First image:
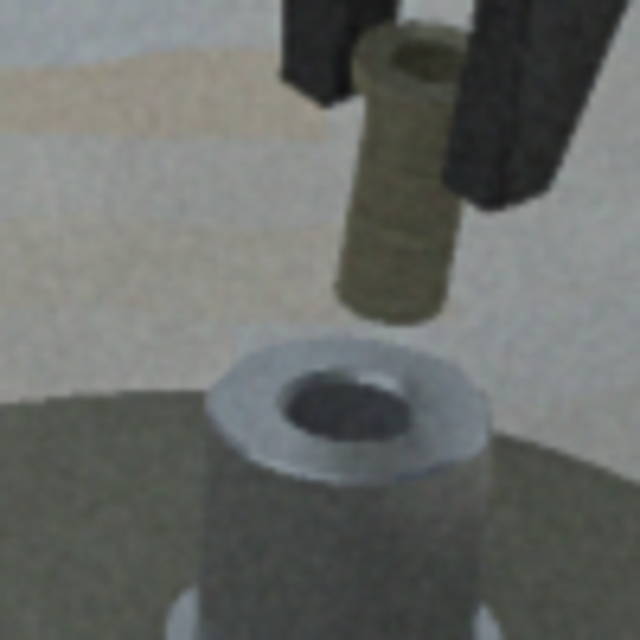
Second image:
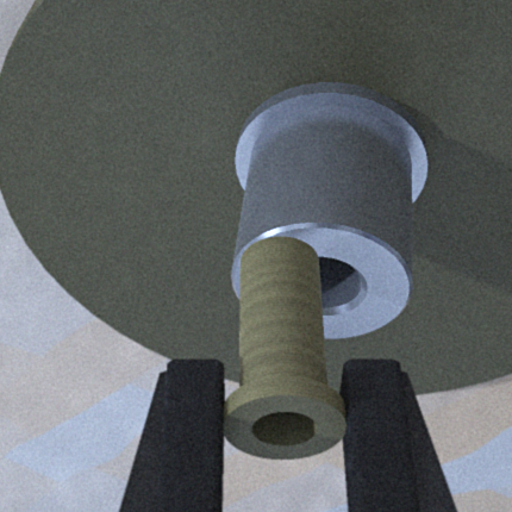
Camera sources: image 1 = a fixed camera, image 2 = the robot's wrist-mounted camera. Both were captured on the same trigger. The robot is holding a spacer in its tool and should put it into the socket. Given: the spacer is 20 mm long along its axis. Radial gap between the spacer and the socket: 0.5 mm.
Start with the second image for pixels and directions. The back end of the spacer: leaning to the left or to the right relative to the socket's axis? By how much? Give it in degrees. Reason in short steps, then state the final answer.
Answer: Tip at [279, 263]
20 mm back along its center line: [284, 426]
If it were straight, that would be at [259, 426]
The difference has a component of 24.5 px to the right
At about 10.82 px/mm, that's 24.5 / 10.82 = 2.3 mm
Its back end leans asin(2.3 / 20) = 7° that way, so its tip points to the left
Answer: 7° right

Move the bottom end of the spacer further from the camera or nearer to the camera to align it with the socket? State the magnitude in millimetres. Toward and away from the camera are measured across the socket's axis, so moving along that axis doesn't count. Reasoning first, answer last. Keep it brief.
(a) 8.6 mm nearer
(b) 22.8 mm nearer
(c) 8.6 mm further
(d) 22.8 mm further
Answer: The second image: tip at [279, 263], socket at [320, 287]
The first image: tip at [389, 294], socket at [350, 405]
Let g be the gap along the axis, d the offset away from the second image's camera, and s the offset to the right in the second image
s ≈ -4.8 mm
In the second image it looks -2.2 mm out along the axis: 0.78 g + 0.63 d + 0.02 s = -2.2
In the first image it looks 8.4 mm out along the axis: 0.87 g - 0.36 d - 0.34 s = 8.4
Solving: g = 4.2 mm, d = -8.6 mm
Answer: c
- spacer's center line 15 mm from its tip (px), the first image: [421, 124]
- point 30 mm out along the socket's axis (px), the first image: [375, 40]
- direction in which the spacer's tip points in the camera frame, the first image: [-0.15, 0.80, 0.59]
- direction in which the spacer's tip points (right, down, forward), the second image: [0.00, -0.74, 0.67]
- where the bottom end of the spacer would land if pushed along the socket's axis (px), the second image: [283, 234]
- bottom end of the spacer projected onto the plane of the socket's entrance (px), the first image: [386, 344]

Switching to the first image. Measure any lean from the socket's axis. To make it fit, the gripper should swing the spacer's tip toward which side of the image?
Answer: Right

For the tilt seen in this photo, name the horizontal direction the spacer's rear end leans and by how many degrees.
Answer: Right, 5°
